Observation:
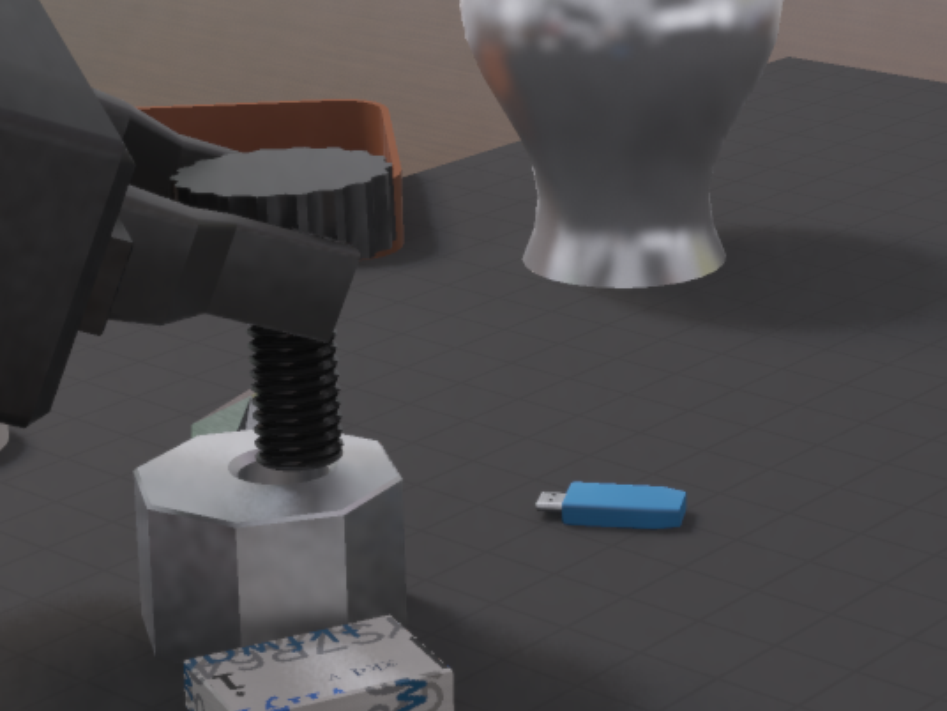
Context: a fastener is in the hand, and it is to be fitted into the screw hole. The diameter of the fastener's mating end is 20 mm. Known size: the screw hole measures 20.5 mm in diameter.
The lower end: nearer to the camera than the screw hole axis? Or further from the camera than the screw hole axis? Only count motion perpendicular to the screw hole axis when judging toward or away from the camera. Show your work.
Lower end at (300, 457), screw hole at (283, 464)
Gap along the axis ≈ 2.9 mm
Pushed straight in, it lands at (300, 470)
Its miss has a component of 6.8 px nearer to the camera
Scale that way ≈ 1.63 px/mm
Offset = 6.8 / 1.63 = 4.2 mm
Final answer: nearer
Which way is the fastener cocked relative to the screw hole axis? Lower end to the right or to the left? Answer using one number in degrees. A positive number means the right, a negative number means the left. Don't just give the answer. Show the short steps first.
Lower end at (300, 457)
50 mm back along its center line: (285, 238)
If it were straight, that would be at (291, 241)
The difference has a component of 5.0 px to the left
At about 4.63 px/mm, that's 5.0 / 4.63 = 1.1 mm
Its top leans asin(1.1 / 50) = 1° that way, so its lower end points to the right
Final answer: 1
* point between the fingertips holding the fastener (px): (311, 252)
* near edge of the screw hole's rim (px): (283, 481)
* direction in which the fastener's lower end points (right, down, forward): [0.04, 0.98, 0.21]
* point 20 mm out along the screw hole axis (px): (279, 379)
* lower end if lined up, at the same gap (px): (282, 452)
